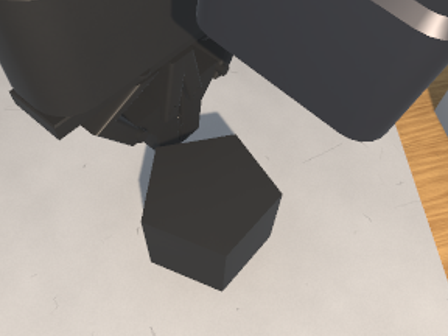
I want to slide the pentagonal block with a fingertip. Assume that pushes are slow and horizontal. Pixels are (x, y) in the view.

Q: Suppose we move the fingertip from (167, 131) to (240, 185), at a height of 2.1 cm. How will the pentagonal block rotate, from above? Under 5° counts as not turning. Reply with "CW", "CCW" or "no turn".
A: CW
